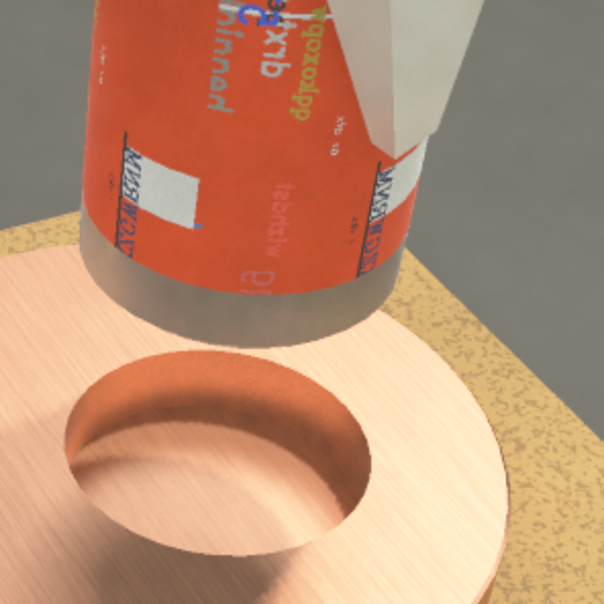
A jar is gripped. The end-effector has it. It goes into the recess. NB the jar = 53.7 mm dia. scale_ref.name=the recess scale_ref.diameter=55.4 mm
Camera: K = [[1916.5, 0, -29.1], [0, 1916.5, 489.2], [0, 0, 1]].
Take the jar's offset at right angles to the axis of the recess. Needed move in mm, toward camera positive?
5.2 mm
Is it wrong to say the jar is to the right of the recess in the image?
Yes
